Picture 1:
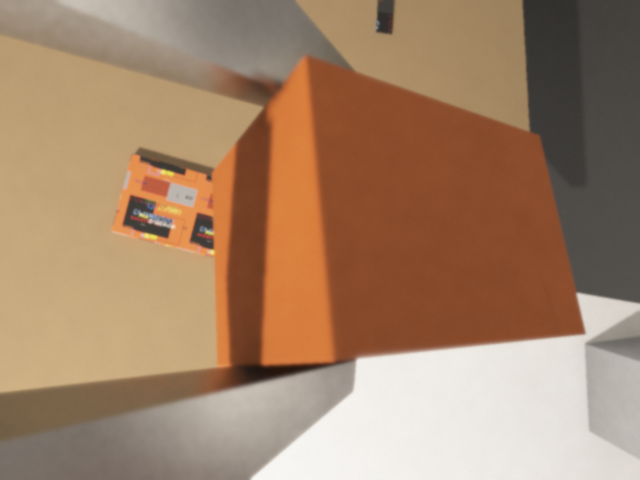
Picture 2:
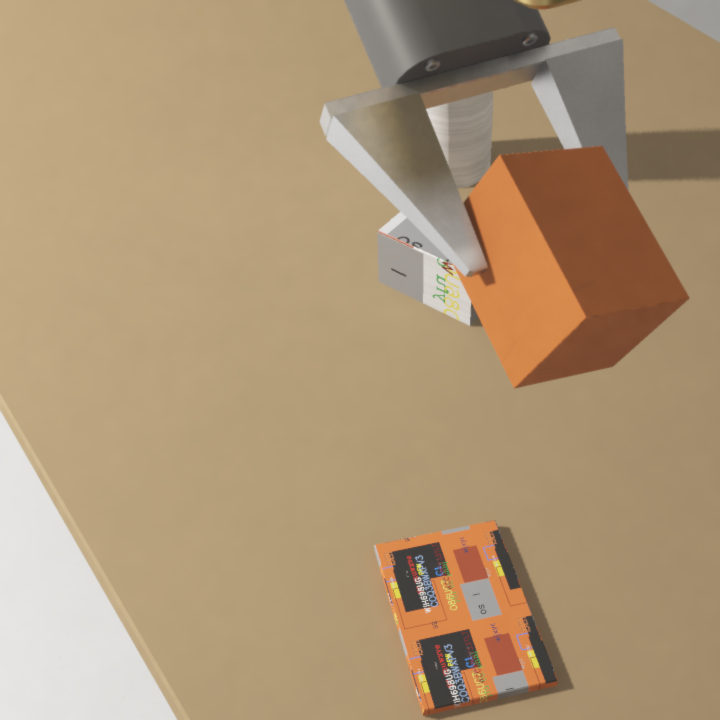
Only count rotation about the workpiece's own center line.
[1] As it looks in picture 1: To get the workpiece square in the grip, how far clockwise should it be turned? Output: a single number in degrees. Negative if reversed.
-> 17

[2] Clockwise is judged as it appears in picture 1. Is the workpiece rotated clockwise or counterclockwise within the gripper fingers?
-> counterclockwise

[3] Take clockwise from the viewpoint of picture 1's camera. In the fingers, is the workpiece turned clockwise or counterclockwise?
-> counterclockwise
